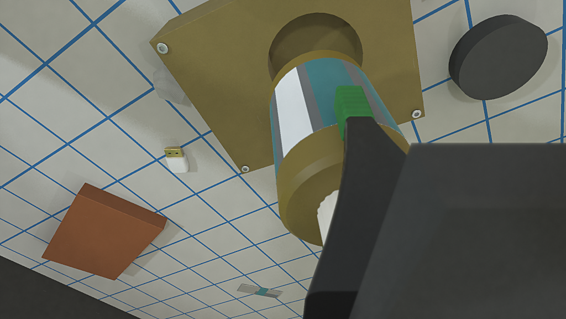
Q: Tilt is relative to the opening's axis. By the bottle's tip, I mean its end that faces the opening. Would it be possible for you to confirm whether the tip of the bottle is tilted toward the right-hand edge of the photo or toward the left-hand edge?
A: It is tilted toward the left-hand edge.
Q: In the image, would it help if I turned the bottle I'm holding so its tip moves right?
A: Yes
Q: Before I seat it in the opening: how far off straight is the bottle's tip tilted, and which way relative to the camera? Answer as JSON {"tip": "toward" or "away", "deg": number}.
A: {"tip": "toward", "deg": 1.8}
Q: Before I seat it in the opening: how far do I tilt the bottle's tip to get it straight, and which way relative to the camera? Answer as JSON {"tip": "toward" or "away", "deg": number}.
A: {"tip": "away", "deg": 1.8}
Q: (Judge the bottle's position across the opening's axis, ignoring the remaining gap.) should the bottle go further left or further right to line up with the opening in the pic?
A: further right
